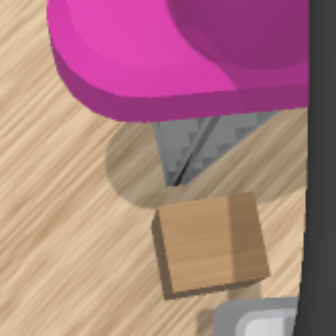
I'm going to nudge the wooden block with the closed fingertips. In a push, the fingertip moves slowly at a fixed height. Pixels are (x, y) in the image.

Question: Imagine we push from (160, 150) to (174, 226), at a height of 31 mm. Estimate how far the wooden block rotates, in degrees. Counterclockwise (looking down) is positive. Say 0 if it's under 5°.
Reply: 13
